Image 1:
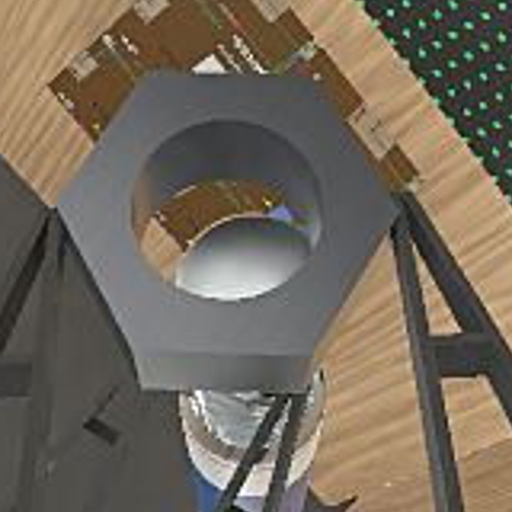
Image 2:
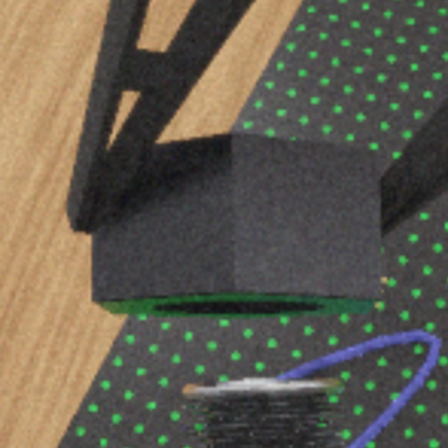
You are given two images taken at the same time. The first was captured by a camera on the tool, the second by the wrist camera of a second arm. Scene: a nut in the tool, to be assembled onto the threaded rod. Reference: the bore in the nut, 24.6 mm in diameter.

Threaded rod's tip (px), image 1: [253, 282]
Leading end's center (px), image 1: [226, 259]
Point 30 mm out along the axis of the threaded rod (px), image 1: [252, 203]
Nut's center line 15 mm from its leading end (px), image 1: [226, 222]
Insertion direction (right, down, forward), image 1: [0.14, 0.33, 0.93]
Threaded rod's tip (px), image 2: [263, 382]
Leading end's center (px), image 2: [238, 307]
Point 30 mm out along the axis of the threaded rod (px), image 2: [253, 174]
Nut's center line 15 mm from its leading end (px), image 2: [236, 202]
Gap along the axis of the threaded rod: 10.6 mm
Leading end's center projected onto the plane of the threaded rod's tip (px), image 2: [241, 382]
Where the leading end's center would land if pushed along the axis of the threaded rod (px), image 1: [227, 285]
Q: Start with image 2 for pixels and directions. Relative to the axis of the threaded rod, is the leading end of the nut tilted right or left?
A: Left
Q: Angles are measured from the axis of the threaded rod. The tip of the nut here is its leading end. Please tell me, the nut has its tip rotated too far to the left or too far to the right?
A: Too far to the left.
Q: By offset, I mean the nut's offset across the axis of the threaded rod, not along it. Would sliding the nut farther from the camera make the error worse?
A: No
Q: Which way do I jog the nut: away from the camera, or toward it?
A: away
